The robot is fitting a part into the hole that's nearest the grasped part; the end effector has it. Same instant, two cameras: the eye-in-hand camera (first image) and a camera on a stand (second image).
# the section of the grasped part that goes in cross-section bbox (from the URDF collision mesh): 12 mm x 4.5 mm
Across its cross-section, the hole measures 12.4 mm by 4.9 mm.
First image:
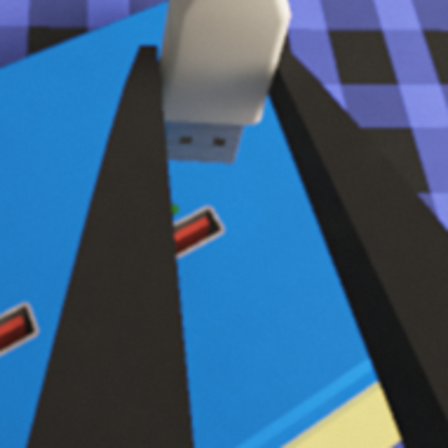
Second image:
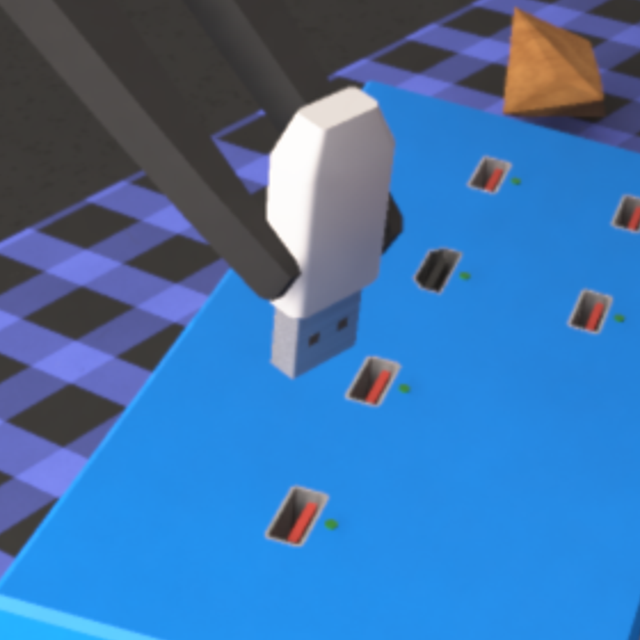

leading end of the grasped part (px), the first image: (196,150)
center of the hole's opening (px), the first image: (188,233)
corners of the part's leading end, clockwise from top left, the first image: (159,137), (231,140), (234,164), (160,161)
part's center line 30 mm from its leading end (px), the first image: (224,20)
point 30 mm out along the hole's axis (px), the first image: (197,147)
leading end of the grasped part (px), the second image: (313,354)
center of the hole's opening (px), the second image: (297,515)
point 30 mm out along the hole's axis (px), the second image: (313,347)
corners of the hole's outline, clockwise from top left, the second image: (294,487), (326,496), (299,545), (266,536)
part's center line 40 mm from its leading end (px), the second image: (338,108)
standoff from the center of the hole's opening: 29 mm
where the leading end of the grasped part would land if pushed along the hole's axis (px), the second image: (297,515)
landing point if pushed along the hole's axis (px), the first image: (188,233)
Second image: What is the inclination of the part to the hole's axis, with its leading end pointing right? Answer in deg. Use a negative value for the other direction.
0
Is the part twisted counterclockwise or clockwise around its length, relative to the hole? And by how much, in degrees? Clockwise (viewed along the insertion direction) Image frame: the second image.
clockwise, 27°
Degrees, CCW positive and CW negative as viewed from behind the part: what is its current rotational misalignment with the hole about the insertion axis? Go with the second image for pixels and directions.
-27°
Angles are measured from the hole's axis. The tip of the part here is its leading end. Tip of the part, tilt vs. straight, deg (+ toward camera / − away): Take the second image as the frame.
-6°
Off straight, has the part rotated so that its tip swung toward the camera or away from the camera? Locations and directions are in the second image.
Away from the camera
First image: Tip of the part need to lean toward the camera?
No
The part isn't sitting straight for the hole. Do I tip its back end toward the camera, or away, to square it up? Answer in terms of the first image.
Toward
